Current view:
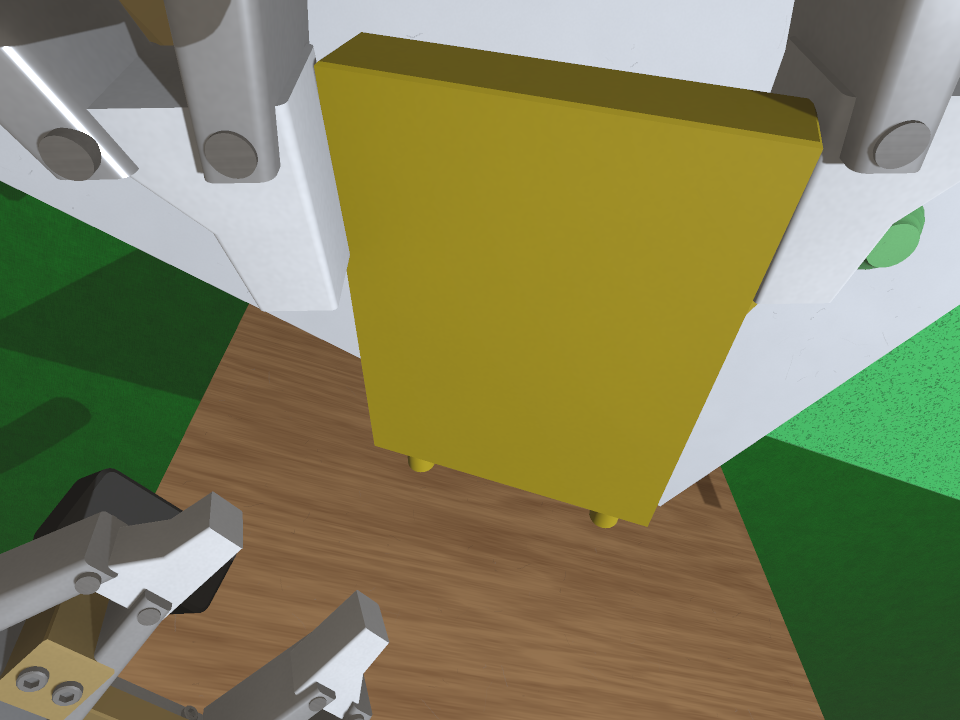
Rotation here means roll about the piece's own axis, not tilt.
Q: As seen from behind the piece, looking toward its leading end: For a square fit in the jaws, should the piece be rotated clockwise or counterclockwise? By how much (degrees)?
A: counterclockwise, 19°
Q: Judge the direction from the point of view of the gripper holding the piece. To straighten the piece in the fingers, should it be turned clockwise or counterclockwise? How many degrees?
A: counterclockwise, 19°
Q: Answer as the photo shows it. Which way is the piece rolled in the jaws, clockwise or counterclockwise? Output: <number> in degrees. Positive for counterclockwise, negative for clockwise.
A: -19
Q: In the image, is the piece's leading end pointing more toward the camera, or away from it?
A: away
